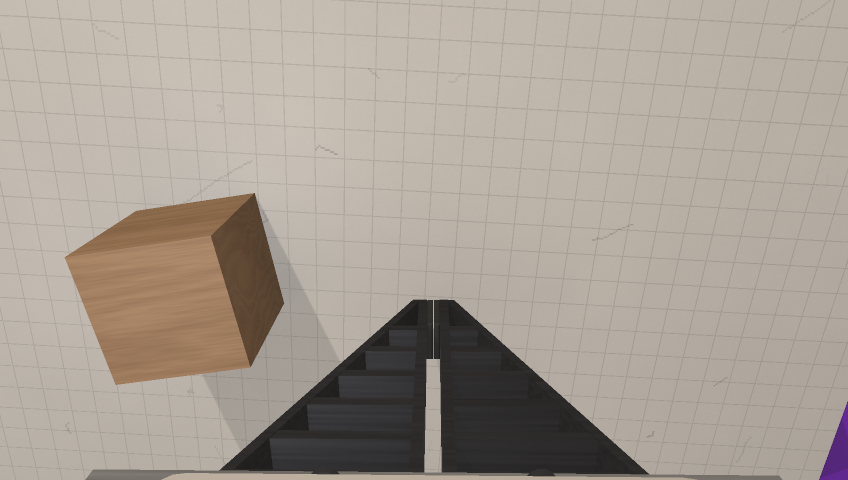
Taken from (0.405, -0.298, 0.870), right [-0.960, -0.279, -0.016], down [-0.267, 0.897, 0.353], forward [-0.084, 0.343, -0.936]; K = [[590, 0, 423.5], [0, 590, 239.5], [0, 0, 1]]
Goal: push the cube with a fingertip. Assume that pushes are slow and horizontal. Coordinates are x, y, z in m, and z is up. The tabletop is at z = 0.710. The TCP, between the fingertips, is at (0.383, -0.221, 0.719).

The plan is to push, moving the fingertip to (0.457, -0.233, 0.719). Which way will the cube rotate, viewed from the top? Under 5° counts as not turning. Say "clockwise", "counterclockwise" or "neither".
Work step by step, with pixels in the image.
The push goes from (433, 316) to (179, 209).
In the image, it goes mostly left.
The center of mass is at (189, 283). Projected to the push's height, it's at (200, 271).
The push's line passes above the center of mass.
Pushing left, above the center of mass, turns it counterclockwise.
Answer: counterclockwise
